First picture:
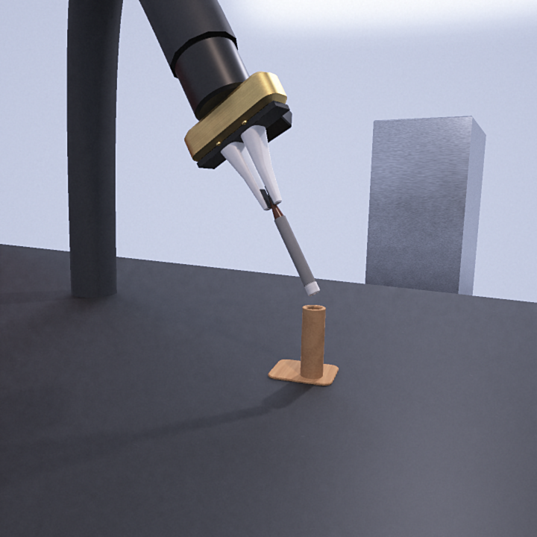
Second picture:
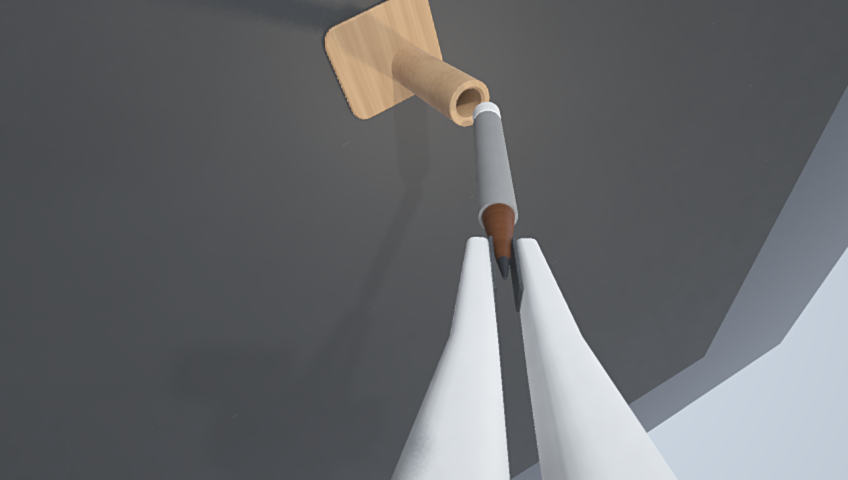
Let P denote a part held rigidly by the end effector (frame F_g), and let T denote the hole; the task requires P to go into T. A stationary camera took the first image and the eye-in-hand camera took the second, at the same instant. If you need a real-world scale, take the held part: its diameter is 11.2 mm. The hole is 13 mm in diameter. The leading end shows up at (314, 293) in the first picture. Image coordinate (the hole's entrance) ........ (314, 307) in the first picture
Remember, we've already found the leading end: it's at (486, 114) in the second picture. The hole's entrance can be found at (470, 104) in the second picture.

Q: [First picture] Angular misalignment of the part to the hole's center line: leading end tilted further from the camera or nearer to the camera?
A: nearer
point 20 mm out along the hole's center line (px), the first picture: (314, 285)
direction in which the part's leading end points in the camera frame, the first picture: [0.41, 0.90, -0.16]
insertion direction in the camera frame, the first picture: [-0.02, 0.99, 0.15]
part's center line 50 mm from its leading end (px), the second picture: (493, 174)
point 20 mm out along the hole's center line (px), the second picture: (496, 120)
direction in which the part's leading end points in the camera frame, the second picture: [0.06, -0.62, 0.78]
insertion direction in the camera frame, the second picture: [-0.46, -0.54, 0.70]
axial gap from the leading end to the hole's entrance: 12.1 mm
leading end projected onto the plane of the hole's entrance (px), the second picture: (470, 104)
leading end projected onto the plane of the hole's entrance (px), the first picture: (314, 307)
